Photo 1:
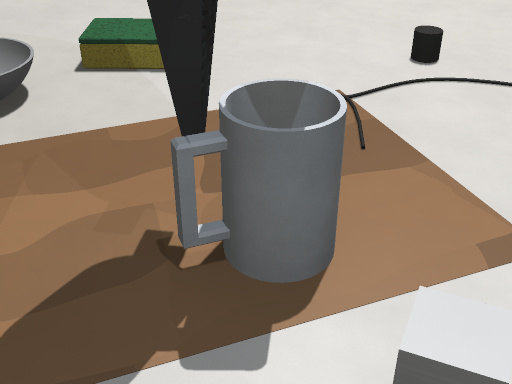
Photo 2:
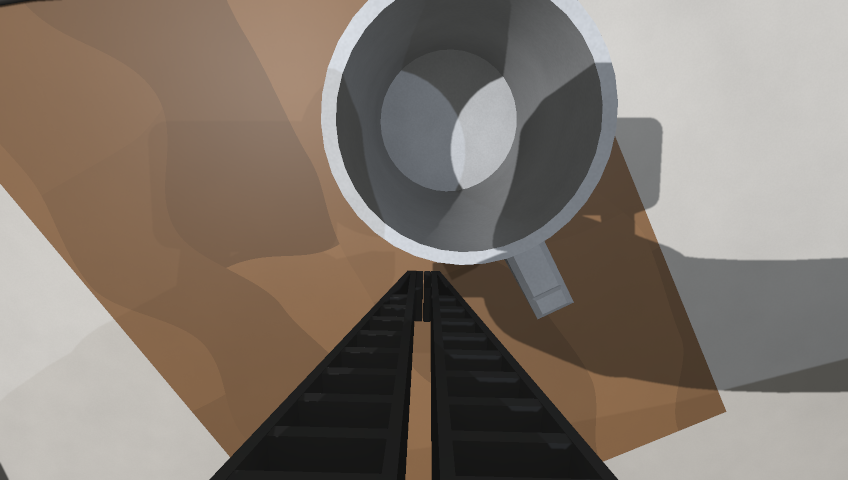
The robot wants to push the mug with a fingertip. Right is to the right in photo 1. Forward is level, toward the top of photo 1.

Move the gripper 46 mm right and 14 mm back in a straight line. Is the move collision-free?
No
